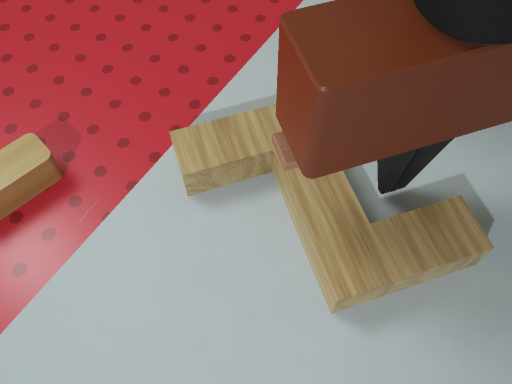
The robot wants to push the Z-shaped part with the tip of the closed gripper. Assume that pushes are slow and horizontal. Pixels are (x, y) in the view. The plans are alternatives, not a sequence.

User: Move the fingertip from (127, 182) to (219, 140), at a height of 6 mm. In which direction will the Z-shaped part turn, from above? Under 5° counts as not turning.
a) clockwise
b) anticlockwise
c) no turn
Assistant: a

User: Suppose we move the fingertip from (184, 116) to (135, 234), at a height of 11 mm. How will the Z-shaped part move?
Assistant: It slides, and turns counterclockwise by about 25° (seen from above).

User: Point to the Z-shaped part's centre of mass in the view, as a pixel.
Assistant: (317, 195)
